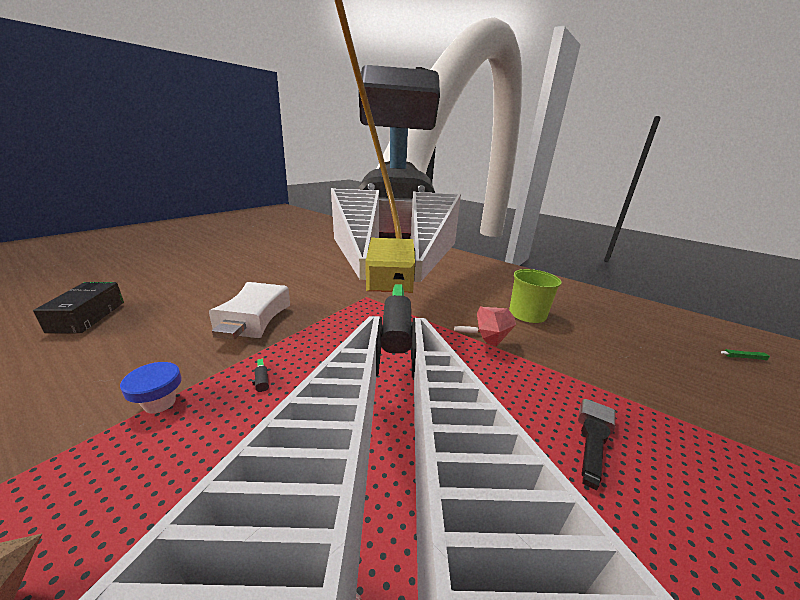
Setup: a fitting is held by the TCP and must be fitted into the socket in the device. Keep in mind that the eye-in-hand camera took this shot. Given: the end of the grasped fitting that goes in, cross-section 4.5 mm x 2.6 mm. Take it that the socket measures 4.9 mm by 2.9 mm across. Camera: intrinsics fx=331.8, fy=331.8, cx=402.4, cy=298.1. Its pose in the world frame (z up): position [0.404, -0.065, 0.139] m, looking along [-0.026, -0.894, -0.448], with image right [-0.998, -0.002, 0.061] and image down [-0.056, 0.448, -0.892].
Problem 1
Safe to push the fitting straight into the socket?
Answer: Yes. It's lined up and straight, so push it straight in.

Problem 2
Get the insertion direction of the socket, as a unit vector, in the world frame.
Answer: [0.00, -1.00, 0.06]

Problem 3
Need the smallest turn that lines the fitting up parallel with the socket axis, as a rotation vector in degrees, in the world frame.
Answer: [0, 0, 0]

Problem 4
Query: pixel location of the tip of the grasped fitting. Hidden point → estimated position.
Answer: (398, 287)

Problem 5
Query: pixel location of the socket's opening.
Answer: (398, 276)

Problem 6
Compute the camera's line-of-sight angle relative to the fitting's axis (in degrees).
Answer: 28 degrees

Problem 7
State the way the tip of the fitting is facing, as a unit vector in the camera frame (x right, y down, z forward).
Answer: [0.01, -0.50, 0.87]

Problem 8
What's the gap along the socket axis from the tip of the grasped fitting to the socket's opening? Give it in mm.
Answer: 9.8 mm

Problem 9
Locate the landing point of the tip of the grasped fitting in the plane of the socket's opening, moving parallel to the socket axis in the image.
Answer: (398, 276)
